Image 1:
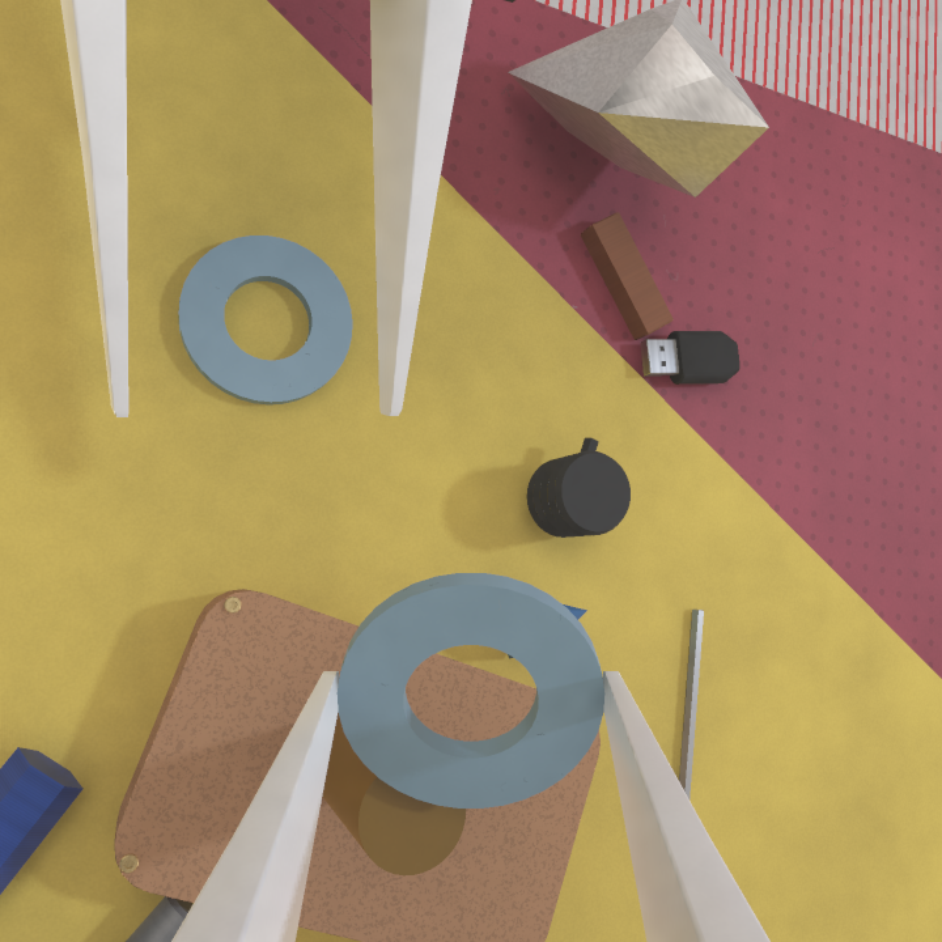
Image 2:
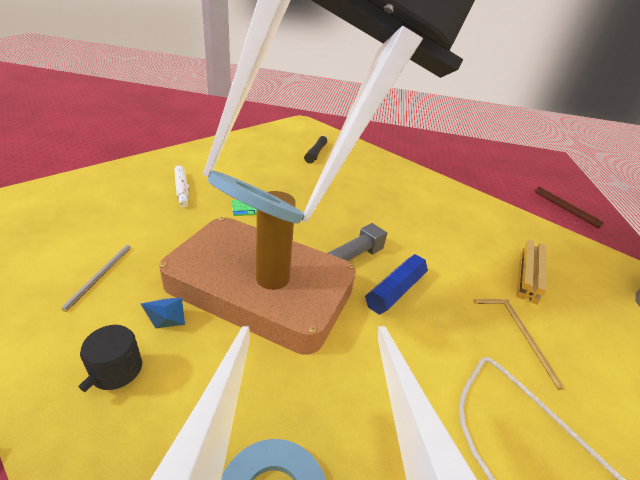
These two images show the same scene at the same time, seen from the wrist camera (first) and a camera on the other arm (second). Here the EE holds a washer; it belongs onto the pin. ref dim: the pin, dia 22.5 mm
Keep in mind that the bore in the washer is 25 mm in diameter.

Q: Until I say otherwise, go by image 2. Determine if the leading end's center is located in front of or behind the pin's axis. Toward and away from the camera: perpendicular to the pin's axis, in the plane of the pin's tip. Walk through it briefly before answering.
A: Image 2: leading end at [255, 201], pin at [276, 200]
Image 1: leading end at [470, 687], pin at [413, 816]
Let g be the gap along the axis, d the offset away from image 2's camera, and s the offset to the right in image 2
s ≈ -11.1 mm
In image 2 it looks -0.9 mm out along the axis: 0.85 g + 0.52 d + 0.02 s = -0.9
In image 1 it looks -23.9 mm across the axis (down is positive): 0.6 d + 0.8 s = -23.9
Solving: g = 14.5 mm, d = -25.0 mm
=> In front
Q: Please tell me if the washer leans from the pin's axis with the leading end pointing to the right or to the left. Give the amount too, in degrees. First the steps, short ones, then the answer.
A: Leading end at [255, 201]
10 mm back along its center line: [263, 183]
If it were straight, that would be at [255, 183]
The difference has a component of 8.2 px to the right
At about 2.08 px/mm, that's 8.2 / 2.08 = 3.9 mm
Its tail end leans asin(3.9 / 10) = 23° that way, so its leading end points to the left
=> Left, 23°
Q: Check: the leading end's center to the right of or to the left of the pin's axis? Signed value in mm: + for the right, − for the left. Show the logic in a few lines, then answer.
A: Leading end at [255, 201], pin at [276, 200]
Gap along the axis ≈ 14.6 mm
Pushed straight on, it lands at [255, 225]
Its miss has a component of 20.6 px to the left
Scale that way ≈ 1.85 px/mm
Offset = 20.6 / 1.85 = 11.1 mm
=> -11.1
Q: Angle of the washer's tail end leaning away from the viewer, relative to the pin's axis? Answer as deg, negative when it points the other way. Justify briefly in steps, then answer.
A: If it were straight, the washer would be seen about 58° from end-on
It's seen about 84° from end-on
Its tail end leans 84 - 58 = 26° away from the viewer, so its leading end points toward the viewer
=> +26
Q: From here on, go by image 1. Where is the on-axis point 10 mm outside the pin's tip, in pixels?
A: [429, 830]
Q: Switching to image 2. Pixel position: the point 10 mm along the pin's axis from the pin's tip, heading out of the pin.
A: [276, 185]
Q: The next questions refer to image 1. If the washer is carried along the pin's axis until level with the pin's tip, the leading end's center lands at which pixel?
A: [445, 677]
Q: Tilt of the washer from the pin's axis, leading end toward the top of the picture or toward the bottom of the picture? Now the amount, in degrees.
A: Up, 27°
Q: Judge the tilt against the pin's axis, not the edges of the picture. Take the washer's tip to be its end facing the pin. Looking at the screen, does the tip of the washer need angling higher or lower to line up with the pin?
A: Lower
